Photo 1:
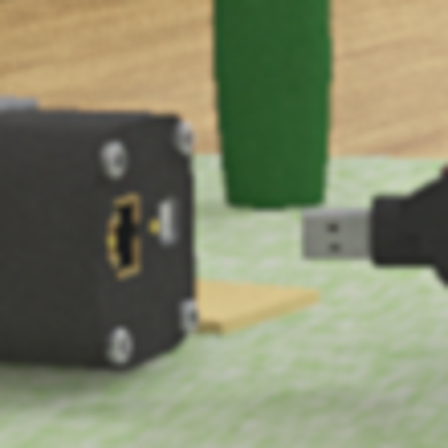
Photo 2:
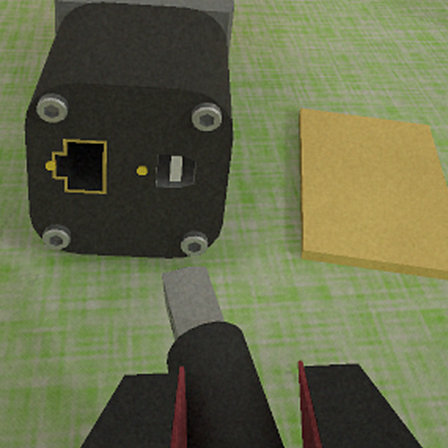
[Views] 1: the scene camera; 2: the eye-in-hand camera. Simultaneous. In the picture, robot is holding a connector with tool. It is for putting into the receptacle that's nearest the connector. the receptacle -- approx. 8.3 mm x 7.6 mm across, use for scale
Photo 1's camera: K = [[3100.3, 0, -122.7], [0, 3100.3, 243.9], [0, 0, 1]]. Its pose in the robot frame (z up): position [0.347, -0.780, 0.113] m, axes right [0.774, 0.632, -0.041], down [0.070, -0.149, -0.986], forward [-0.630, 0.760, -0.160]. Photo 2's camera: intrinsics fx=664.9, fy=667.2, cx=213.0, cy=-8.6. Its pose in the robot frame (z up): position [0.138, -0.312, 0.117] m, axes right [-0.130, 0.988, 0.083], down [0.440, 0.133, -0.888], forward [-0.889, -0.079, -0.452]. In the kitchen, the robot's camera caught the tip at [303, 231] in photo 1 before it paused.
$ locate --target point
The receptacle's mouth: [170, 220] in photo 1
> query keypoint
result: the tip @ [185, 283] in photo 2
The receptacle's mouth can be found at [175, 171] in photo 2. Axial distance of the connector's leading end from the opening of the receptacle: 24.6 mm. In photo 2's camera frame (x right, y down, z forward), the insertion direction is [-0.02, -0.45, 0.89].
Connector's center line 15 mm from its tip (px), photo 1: [390, 231]
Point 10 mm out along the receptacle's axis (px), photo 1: [221, 223]
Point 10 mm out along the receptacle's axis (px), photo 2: [174, 210]
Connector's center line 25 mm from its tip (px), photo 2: [232, 439]
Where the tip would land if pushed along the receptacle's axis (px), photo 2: [187, 177]
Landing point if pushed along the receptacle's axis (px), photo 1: [176, 225]

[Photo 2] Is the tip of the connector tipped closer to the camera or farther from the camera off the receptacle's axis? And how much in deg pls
0 deg

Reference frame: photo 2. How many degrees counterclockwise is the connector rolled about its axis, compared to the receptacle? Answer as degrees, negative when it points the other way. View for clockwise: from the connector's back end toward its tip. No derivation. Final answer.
8

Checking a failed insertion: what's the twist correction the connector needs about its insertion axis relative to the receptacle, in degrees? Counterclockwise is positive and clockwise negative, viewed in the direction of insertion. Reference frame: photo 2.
-8°

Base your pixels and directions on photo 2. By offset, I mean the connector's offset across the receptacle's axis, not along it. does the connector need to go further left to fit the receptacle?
yes

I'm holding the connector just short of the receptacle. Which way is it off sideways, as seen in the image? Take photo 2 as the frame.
Right.

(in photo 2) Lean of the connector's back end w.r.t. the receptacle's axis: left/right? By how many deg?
Right, 16 deg

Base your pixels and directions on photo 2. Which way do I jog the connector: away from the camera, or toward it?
toward

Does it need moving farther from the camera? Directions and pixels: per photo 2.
No.
